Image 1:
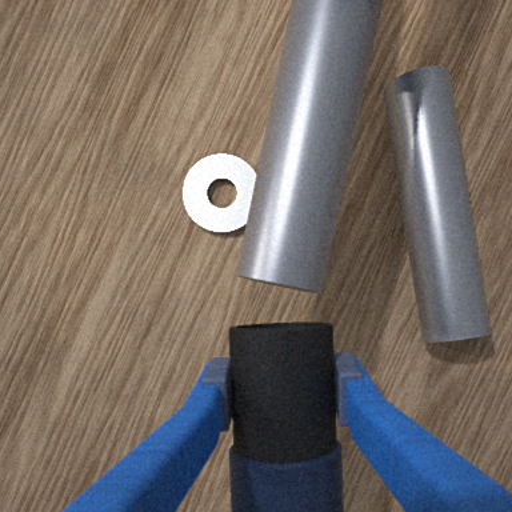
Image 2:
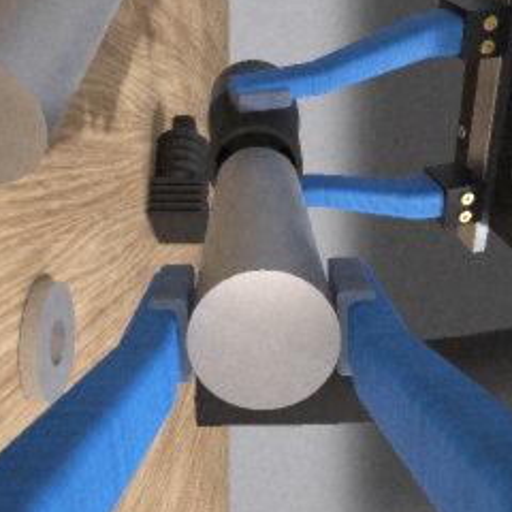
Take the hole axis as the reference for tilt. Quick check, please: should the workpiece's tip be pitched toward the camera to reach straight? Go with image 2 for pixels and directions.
Yes
